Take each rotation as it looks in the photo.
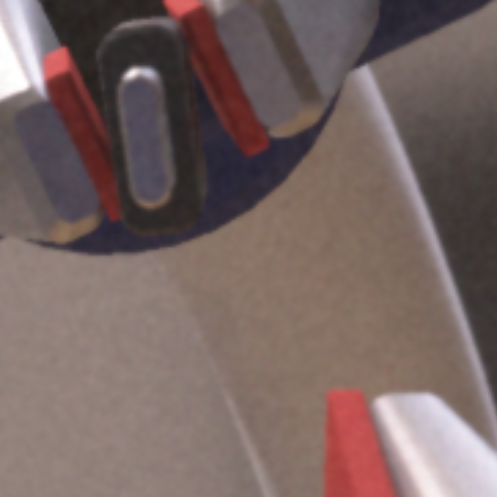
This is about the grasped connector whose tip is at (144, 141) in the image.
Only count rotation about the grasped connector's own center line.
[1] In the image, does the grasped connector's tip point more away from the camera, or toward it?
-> Toward
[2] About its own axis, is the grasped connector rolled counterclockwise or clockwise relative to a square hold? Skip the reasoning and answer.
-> Clockwise
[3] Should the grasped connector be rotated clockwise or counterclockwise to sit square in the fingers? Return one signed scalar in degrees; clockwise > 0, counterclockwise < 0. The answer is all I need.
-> -18
